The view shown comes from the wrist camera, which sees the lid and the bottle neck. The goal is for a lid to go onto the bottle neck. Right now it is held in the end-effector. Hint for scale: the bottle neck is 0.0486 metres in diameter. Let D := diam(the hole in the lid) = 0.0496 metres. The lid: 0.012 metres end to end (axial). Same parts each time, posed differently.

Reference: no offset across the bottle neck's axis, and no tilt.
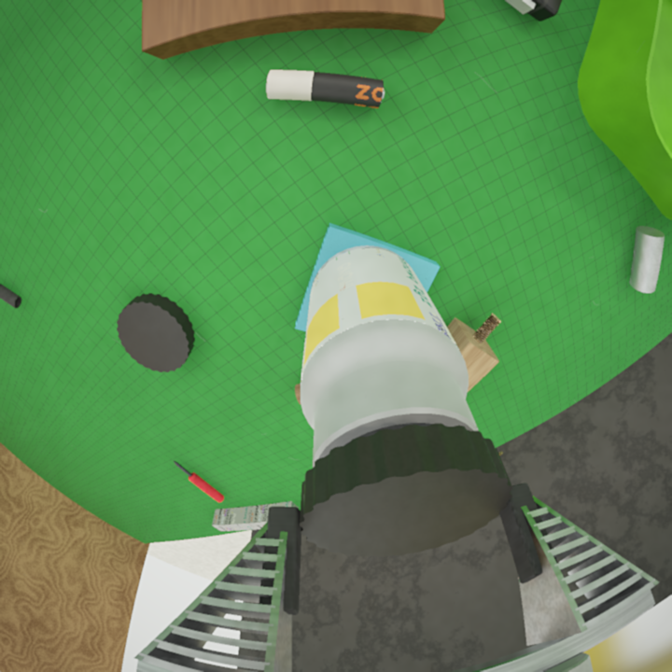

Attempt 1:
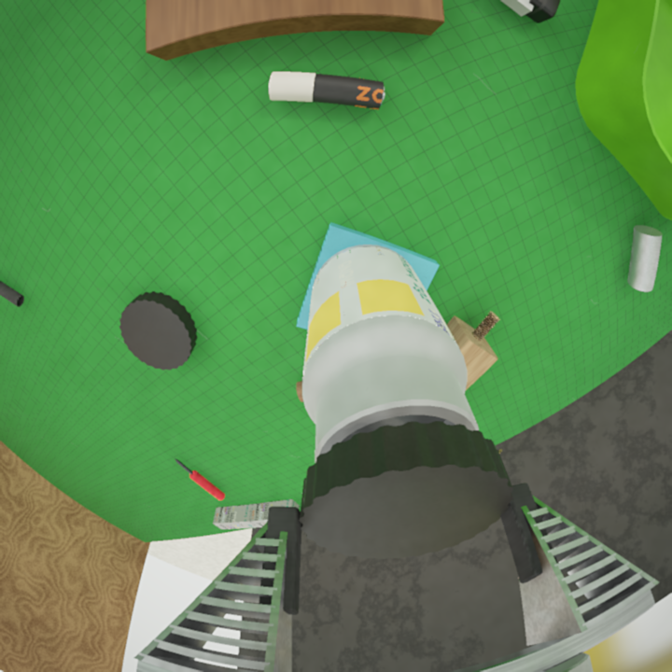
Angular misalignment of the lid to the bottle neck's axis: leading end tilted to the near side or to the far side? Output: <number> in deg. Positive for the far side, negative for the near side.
+3
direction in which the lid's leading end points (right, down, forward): [0.02, -0.52, 0.85]

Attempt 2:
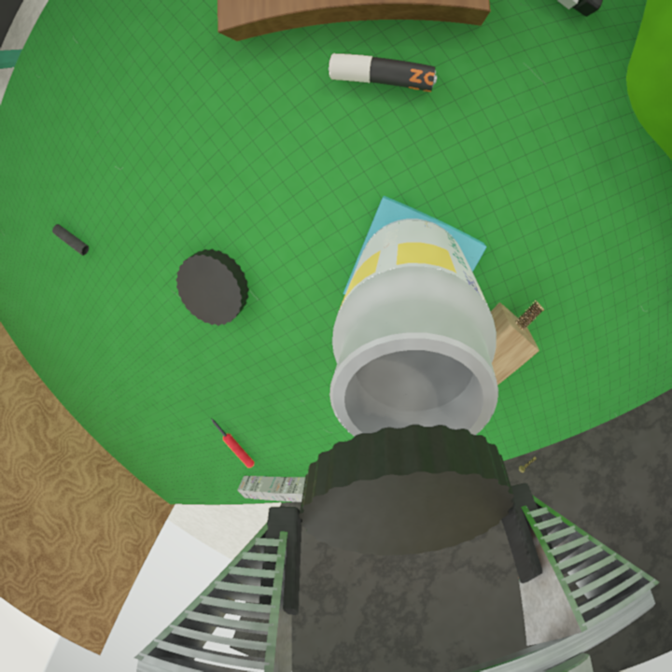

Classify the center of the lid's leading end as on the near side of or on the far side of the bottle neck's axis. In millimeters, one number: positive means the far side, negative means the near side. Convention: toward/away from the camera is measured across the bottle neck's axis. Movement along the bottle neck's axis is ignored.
+12.2

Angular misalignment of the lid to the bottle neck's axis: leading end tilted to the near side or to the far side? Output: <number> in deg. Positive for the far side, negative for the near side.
-1
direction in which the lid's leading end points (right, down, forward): [0.07, -0.56, 0.83]

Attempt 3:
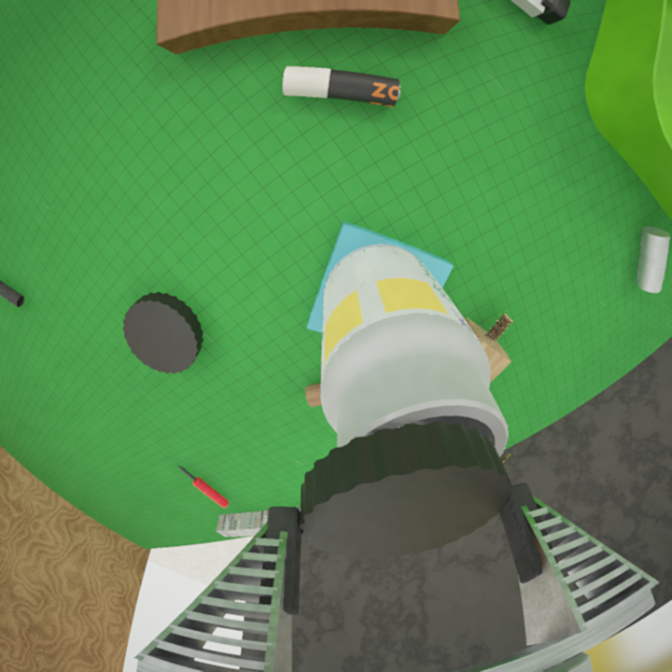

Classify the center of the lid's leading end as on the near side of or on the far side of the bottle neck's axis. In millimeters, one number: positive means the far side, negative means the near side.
+1.4
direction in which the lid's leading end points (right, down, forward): [-0.04, -0.53, 0.84]

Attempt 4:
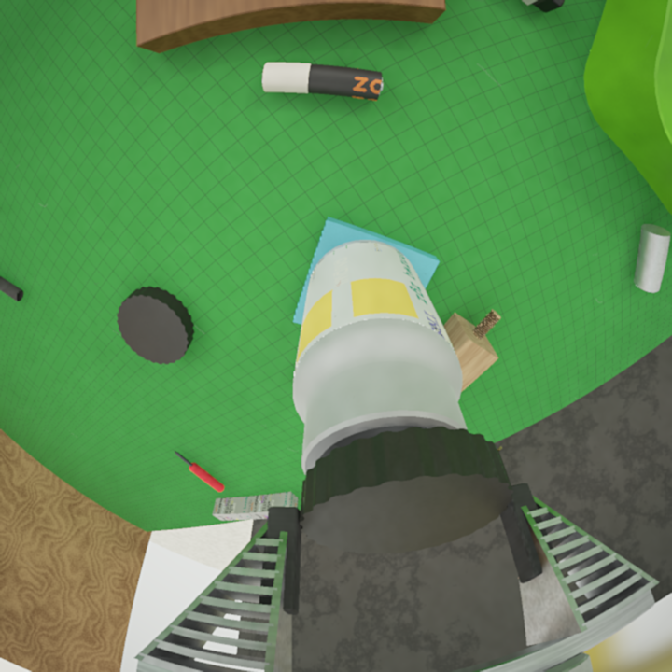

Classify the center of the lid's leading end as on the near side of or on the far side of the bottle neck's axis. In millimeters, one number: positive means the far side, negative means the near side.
-0.2

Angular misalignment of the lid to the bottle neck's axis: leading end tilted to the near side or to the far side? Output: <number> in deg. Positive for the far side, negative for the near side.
0
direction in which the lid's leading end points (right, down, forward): [0.00, -0.58, 0.81]

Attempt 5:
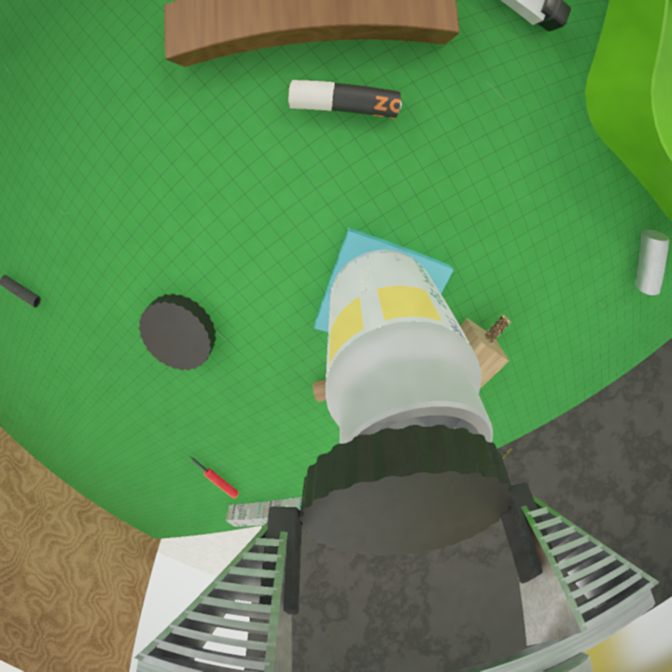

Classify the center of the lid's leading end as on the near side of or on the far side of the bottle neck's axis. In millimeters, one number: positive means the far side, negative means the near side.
-6.2
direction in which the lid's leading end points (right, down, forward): [0.04, -0.56, 0.83]
